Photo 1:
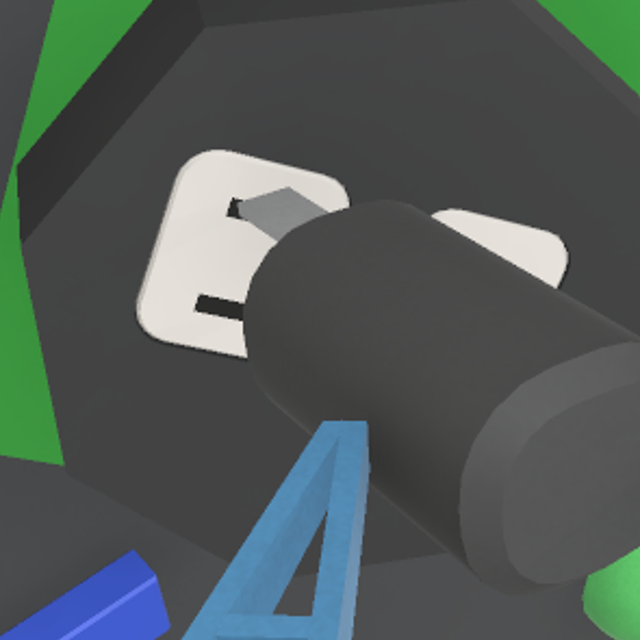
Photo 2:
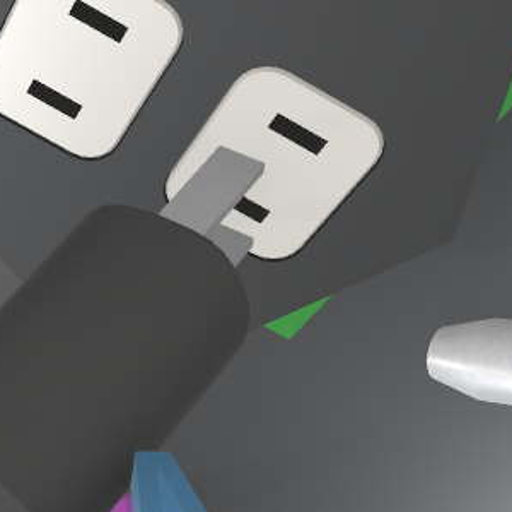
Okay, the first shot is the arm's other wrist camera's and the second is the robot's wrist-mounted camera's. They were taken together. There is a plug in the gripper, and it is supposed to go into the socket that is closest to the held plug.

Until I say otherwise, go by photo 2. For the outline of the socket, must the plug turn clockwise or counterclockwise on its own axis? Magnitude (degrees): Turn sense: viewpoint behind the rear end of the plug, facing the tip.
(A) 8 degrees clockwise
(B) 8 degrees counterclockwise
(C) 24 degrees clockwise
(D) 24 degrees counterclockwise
C
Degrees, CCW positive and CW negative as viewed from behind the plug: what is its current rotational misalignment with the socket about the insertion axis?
24°
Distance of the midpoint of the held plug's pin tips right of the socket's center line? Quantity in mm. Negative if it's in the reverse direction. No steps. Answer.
-2.8
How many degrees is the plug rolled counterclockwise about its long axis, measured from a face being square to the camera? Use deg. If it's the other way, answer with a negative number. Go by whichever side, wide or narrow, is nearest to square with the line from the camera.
25
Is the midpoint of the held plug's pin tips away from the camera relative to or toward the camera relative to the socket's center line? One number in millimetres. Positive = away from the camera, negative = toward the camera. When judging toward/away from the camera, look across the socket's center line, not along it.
2.6
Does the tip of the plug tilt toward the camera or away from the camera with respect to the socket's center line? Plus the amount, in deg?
Toward, 9 degrees
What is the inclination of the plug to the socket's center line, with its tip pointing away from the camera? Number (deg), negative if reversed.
-9
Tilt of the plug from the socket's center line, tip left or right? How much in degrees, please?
Right, 19 degrees
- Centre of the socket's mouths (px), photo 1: (242,262)
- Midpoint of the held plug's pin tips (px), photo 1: (270,252)
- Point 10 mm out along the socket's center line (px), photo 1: (254,308)
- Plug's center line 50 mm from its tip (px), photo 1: (525,433)
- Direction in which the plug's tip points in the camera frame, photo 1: [-0.52, -0.43, 0.74]
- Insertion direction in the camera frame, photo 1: [-0.21, -0.62, 0.76]
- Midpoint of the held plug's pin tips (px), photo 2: (238,195)
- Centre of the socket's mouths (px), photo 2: (268,170)
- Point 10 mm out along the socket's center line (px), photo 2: (255,218)
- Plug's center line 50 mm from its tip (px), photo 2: (7,461)
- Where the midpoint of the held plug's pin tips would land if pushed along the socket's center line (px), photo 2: (242,182)
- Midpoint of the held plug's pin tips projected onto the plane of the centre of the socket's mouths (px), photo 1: (266,240)
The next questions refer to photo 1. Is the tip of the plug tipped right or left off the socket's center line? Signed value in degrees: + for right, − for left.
-20
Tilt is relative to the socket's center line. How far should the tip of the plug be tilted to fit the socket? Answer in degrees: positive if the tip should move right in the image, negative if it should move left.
+20°
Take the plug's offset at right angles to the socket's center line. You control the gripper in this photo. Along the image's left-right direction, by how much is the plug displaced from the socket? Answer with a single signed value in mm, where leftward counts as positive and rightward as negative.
-3.3 mm
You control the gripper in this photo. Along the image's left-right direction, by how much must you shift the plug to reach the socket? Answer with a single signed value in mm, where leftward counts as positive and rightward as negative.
+3.3 mm
